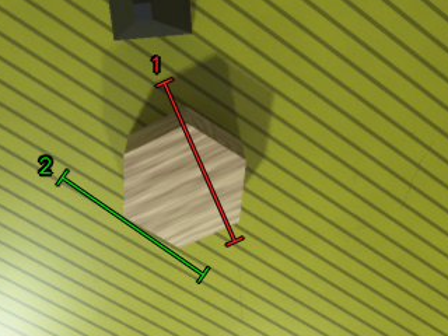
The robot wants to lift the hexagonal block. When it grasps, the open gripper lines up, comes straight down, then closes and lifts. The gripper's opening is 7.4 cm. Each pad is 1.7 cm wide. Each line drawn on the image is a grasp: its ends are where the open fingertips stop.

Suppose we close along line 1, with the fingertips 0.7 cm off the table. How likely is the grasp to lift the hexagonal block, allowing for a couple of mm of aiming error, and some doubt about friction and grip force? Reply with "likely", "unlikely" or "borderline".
likely
